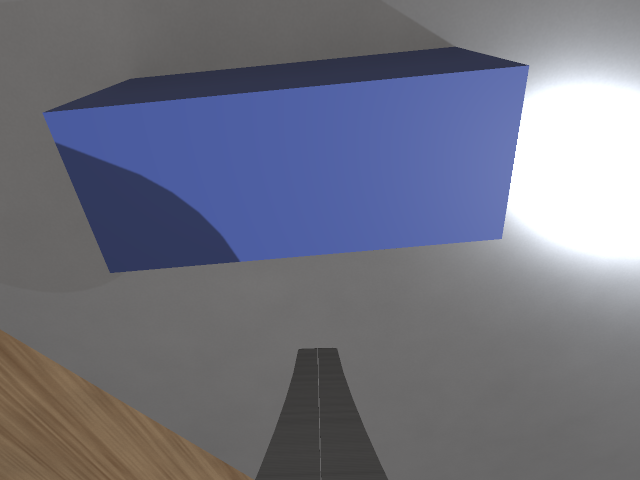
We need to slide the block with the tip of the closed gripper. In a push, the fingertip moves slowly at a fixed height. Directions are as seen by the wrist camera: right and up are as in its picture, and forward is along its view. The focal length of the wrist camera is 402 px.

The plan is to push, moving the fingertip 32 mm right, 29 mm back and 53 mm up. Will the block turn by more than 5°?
Yes
